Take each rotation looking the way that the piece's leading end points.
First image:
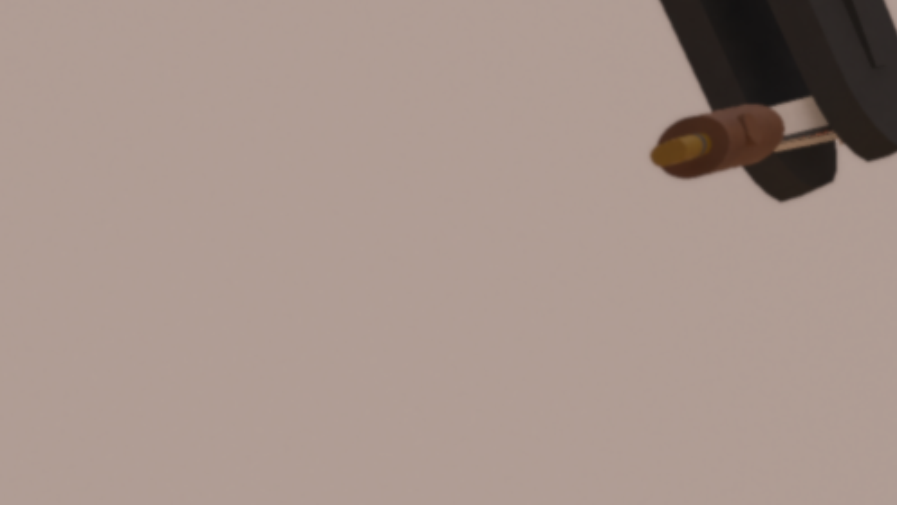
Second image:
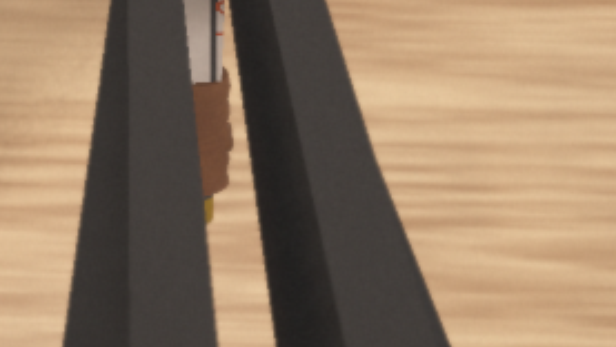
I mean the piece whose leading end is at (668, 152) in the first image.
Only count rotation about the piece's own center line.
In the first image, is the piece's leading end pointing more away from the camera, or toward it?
toward

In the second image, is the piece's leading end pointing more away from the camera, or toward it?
away
